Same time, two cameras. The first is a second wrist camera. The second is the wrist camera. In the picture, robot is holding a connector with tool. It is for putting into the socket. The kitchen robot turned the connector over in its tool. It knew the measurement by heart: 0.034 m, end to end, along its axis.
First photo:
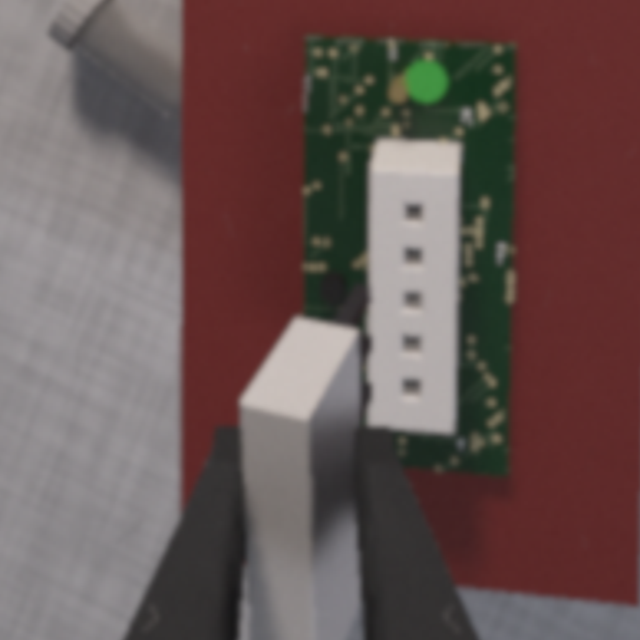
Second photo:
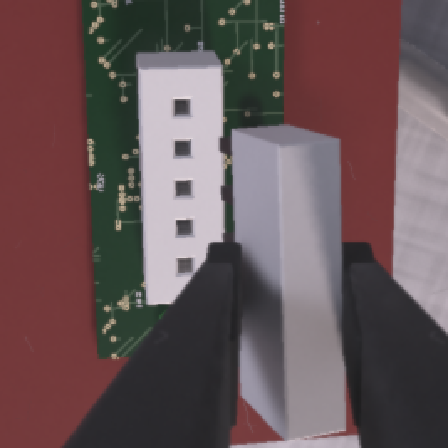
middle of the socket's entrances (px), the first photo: (412, 301)
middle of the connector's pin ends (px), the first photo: (365, 388)
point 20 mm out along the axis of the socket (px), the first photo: (404, 358)
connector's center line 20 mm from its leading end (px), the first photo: (319, 479)
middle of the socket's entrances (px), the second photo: (184, 188)
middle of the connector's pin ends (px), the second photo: (229, 239)
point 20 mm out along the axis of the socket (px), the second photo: (192, 222)
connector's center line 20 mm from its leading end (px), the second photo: (274, 267)
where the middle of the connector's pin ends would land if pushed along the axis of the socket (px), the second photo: (211, 186)
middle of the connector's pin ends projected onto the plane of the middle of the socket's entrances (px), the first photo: (382, 300)

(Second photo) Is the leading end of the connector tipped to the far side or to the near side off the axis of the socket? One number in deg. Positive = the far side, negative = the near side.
3

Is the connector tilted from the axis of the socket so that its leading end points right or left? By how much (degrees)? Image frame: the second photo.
left, 14 degrees

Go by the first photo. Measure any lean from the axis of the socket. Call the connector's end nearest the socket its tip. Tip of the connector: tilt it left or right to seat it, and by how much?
Left by 11°

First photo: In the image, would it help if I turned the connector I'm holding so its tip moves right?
No
